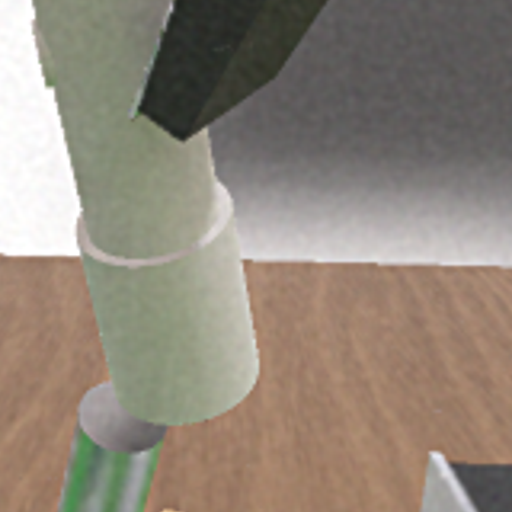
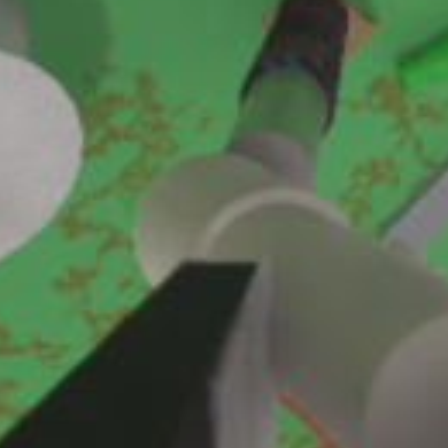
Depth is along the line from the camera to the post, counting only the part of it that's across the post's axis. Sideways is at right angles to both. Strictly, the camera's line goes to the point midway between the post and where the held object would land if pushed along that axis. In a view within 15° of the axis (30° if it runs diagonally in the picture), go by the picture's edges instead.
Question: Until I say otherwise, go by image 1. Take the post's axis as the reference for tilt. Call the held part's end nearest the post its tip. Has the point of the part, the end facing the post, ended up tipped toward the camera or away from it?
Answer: Toward the camera
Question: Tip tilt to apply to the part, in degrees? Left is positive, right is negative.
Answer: +20°
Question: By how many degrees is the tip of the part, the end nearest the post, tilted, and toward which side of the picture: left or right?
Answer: 20° to the right
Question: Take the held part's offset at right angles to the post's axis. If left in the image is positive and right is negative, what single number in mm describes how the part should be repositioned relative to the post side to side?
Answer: +6.3 mm
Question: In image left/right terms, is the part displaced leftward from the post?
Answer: No
